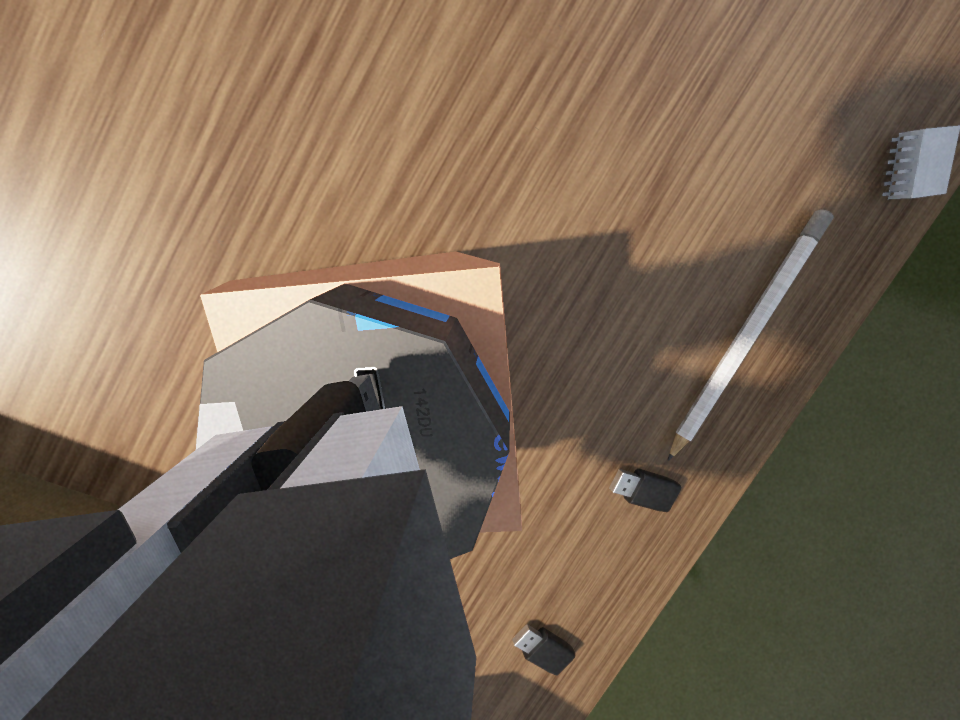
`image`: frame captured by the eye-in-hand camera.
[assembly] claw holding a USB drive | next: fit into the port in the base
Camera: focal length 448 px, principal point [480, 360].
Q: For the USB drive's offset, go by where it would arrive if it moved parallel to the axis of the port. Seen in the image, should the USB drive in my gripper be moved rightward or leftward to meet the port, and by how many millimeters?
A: Leftward, 0.6 mm
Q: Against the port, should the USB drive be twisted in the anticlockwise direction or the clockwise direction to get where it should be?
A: clockwise
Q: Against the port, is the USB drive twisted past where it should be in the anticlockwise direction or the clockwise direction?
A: anticlockwise
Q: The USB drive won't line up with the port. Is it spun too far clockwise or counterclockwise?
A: It's spun 5.4° too far counterclockwise.
